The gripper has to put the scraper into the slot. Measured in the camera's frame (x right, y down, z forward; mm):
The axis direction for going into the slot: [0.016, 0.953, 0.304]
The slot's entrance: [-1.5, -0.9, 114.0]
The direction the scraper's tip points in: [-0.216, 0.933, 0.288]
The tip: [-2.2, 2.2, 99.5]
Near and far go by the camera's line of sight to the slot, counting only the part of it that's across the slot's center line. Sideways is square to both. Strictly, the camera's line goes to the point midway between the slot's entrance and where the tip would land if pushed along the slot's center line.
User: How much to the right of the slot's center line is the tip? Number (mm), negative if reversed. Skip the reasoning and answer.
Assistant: -1.1
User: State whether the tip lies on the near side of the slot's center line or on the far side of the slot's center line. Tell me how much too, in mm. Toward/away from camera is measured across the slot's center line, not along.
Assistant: 14.8 mm to the near side
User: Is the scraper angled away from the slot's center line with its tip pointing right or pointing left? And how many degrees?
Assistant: 13 deg left
